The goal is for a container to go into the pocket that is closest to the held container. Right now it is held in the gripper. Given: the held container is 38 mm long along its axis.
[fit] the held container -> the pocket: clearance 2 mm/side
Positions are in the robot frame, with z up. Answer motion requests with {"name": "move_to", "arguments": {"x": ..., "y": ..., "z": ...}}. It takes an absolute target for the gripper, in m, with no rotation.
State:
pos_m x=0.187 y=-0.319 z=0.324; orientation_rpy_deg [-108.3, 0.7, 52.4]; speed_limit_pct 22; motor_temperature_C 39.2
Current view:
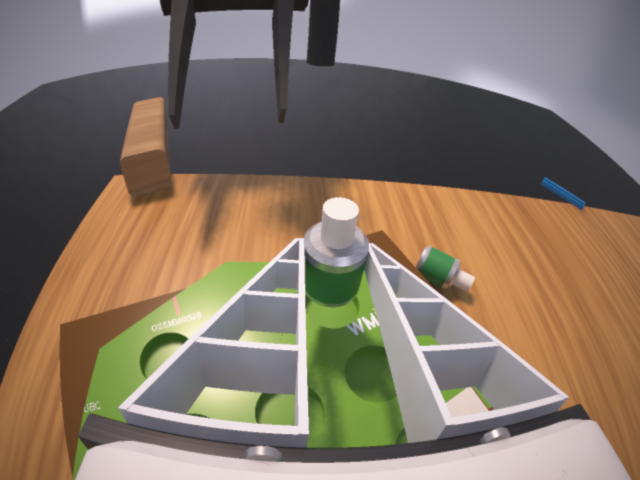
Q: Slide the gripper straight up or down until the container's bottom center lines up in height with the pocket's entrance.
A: {"name": "move_to", "arguments": {"x": 0.187, "y": -0.319, "z": 0.301}}
